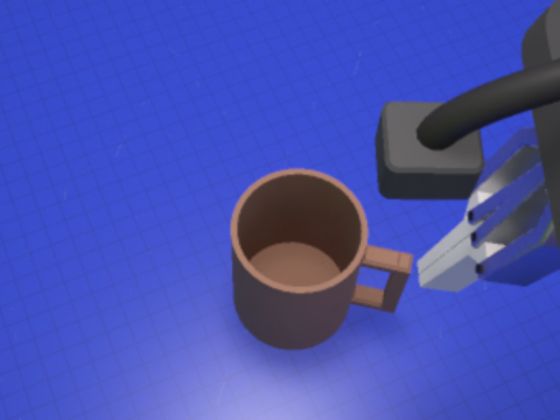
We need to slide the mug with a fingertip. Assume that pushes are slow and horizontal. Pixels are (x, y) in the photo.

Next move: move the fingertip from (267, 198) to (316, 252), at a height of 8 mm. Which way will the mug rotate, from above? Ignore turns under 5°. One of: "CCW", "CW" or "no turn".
CW
